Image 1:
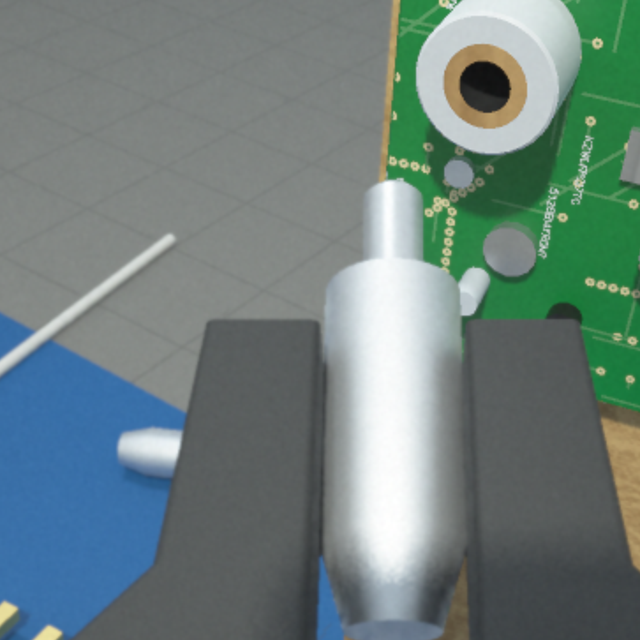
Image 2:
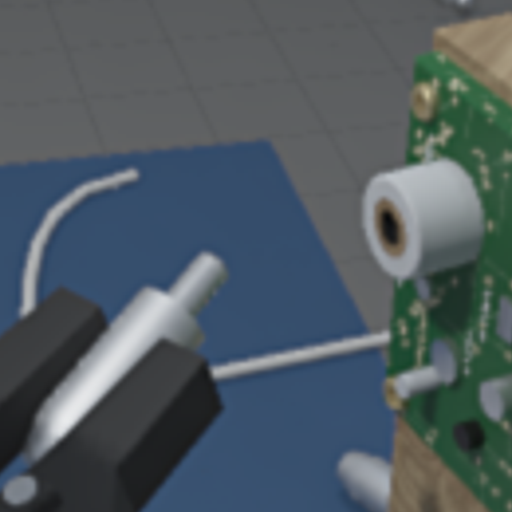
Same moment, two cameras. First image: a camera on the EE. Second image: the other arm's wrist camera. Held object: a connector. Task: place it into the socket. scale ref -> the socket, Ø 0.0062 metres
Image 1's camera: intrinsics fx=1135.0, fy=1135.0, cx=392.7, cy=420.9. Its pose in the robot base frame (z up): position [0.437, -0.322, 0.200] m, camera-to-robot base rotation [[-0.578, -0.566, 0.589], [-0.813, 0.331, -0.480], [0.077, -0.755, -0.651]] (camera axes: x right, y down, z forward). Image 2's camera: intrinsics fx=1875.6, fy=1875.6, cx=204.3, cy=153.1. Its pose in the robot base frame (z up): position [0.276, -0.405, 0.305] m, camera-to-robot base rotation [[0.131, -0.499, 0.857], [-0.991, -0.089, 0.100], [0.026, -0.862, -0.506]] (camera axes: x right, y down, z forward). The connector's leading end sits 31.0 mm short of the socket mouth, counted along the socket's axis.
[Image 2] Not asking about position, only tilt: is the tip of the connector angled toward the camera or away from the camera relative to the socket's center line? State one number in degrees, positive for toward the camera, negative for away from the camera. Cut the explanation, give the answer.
-1

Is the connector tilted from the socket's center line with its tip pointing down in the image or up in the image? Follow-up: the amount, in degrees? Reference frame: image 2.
33° up

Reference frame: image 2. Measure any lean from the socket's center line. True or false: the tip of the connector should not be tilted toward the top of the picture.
True

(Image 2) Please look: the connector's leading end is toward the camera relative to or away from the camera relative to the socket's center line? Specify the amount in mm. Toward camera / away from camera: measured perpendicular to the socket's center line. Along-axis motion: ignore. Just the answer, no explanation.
1.2 mm toward

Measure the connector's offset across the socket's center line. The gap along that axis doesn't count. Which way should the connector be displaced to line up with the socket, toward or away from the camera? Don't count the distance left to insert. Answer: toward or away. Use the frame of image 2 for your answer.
away

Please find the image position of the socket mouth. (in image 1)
(484, 87)

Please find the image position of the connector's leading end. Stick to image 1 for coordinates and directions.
(393, 192)

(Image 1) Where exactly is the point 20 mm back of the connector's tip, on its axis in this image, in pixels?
(393, 385)

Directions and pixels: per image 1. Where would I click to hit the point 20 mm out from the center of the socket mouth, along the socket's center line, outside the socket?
(429, 161)

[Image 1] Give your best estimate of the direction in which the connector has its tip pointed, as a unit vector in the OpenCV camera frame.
[0.00, -0.91, 0.41]

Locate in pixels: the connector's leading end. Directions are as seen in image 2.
(216, 263)

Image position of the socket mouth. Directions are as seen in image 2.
(390, 228)

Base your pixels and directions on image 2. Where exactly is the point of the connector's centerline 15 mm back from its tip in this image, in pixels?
(156, 335)

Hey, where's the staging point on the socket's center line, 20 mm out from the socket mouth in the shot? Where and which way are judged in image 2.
(279, 257)

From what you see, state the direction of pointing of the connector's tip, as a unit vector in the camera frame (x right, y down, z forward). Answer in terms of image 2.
[0.60, -0.70, 0.39]

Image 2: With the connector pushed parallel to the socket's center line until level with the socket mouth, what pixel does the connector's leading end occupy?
(390, 217)

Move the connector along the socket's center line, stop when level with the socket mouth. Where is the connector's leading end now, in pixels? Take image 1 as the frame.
(486, 70)

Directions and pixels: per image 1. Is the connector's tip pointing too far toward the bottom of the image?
No

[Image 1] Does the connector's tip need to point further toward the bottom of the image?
Yes

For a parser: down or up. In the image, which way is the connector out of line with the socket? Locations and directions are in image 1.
up

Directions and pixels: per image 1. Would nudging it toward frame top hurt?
Yes
